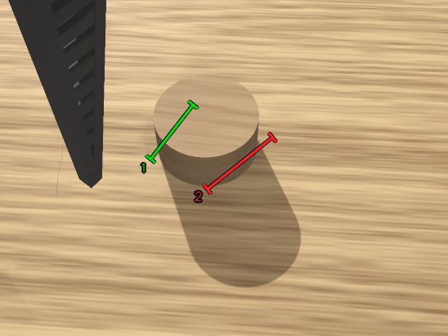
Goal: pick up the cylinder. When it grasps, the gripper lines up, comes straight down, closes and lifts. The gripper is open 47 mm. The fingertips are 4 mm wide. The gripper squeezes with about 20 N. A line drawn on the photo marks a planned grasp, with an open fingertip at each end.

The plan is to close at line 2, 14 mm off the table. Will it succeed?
No.
